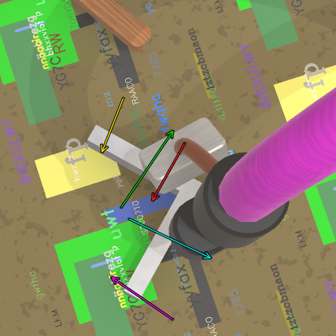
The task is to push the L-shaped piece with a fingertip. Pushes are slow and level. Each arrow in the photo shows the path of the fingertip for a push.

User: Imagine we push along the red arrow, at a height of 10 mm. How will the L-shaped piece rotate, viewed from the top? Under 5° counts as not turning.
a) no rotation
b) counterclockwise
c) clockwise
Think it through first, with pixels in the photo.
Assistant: The push goes from (184, 143) to (152, 200).
In the photo, it goes mostly down.
The center of mass is at (151, 203).
The push's line passes through the center of mass.
Pushing down, through the center of mass, slides it with almost no turn.
Answer: a
